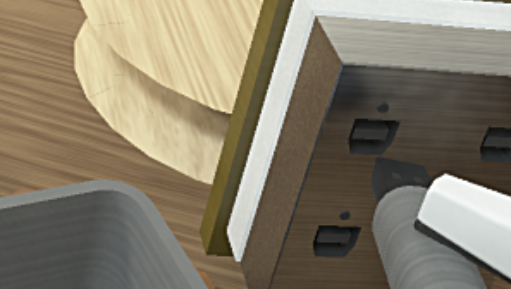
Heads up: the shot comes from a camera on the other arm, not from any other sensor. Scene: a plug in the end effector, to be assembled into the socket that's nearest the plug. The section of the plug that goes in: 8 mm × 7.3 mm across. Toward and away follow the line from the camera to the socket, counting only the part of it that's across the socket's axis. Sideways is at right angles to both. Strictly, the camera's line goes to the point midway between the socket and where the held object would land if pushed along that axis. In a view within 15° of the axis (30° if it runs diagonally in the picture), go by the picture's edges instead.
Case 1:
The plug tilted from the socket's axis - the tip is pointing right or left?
right

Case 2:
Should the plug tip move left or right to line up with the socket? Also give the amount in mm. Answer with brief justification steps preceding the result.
Tip at [395, 179], socket at [371, 137]
Gap along the axis ≈ 10.5 mm
Pushed straight in, it lands at [372, 137]
Its miss has a component of 0.1 px right
Scale that way ≈ 5.67 px/mm
Offset = 0.1 / 5.67 = 0.0 mm
=> 0.0 mm

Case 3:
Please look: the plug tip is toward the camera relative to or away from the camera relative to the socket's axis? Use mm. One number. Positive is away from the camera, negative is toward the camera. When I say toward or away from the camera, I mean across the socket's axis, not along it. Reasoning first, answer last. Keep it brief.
Tip at [395, 179], socket at [371, 137]
Gap along the axis ≈ 10.5 mm
Pushed straight in, it lands at [372, 137]
Its miss has a component of 0.7 px away from the camera
Scale that way ≈ 4.19 px/mm
Offset = 0.7 / 4.19 = 0.2 mm
=> 0.2

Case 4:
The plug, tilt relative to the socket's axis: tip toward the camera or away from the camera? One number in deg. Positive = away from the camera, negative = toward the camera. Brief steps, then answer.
Tip at [395, 179]
20 mm back along its center line: [422, 250]
If it were straight, that would be at [446, 273]
The difference has a component of 25.6 px toward the camera
At about 4.58 px/mm, that's 25.6 / 4.58 = 5.6 mm
Its tail end leans asin(5.6 / 20) = 16° that way, so its tip points away from the camera
=> 16
